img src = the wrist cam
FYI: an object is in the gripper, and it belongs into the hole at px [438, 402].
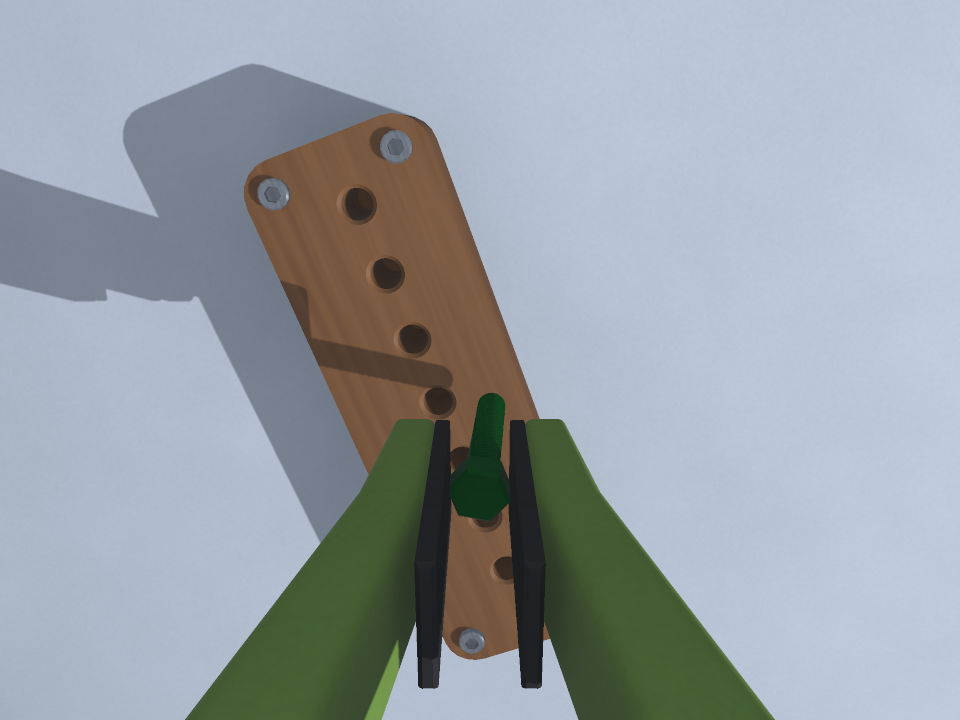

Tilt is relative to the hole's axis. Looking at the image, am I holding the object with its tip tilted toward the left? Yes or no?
No

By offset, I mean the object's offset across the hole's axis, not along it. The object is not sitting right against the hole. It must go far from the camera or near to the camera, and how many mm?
Far from the camera, by 2.6 mm.

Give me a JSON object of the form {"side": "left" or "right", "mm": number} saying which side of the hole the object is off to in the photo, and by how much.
{"side": "right", "mm": 9.6}

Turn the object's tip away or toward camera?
away

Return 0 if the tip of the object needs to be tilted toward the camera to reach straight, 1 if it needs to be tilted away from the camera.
1

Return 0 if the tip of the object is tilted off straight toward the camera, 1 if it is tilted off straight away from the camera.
0
